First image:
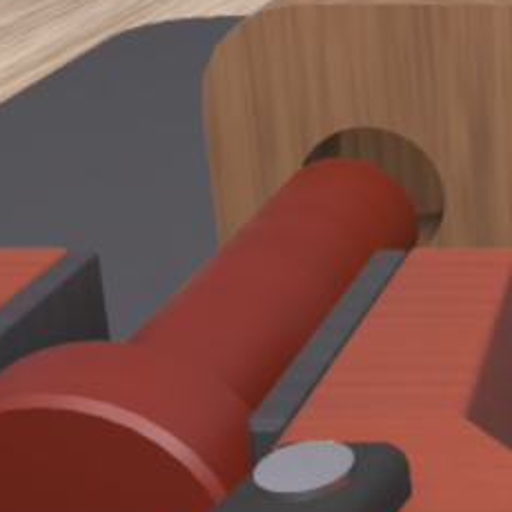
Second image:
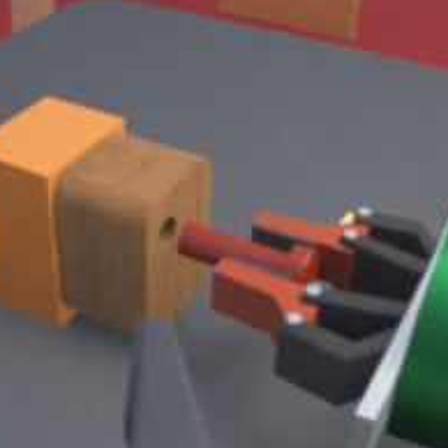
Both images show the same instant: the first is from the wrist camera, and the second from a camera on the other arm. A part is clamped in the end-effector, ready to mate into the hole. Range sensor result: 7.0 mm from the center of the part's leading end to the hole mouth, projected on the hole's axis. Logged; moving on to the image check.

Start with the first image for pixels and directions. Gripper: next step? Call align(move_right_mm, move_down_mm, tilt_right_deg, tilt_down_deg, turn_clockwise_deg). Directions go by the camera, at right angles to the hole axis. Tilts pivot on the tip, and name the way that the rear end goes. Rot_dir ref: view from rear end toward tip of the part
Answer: align(-0.2, 0.3, 0, 0, 0)
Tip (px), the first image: (346, 225)
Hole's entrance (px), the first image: (371, 196)
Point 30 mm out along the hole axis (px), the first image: (231, 363)
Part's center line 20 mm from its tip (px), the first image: (251, 339)
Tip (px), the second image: (185, 238)
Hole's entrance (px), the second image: (167, 233)
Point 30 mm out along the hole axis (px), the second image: (244, 259)
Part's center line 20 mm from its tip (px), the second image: (237, 256)
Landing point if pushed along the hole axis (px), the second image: (167, 232)
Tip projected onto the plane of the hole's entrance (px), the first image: (373, 193)
